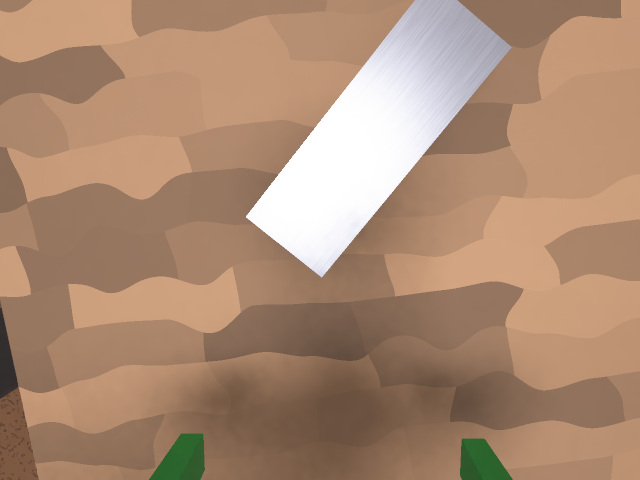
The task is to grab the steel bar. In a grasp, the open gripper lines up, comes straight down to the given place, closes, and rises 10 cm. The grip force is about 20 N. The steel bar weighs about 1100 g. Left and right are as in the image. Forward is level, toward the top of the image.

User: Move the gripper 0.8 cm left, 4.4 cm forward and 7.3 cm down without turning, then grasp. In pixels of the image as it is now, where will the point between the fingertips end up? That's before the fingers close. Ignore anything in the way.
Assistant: (314, 275)

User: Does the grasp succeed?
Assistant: No

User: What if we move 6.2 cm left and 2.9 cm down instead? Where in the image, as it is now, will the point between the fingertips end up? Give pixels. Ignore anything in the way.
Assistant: (175, 406)

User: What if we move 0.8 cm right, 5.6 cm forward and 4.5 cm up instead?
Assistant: (372, 340)
